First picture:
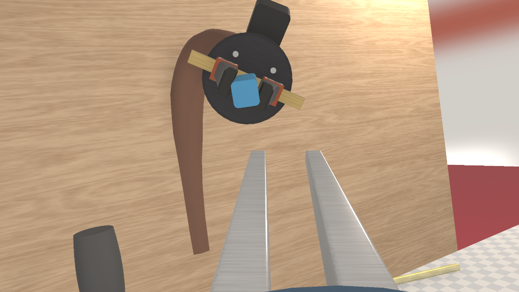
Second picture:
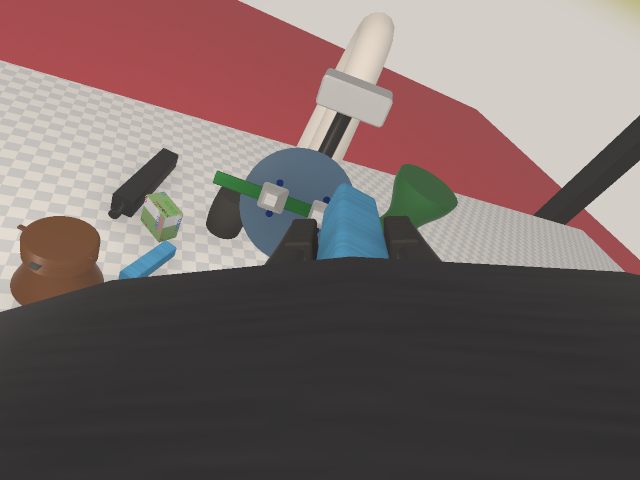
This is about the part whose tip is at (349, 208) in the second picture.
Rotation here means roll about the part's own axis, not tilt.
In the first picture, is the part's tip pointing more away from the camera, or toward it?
Toward
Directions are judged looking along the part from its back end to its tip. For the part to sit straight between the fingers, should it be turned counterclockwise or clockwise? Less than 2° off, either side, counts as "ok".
Counterclockwise
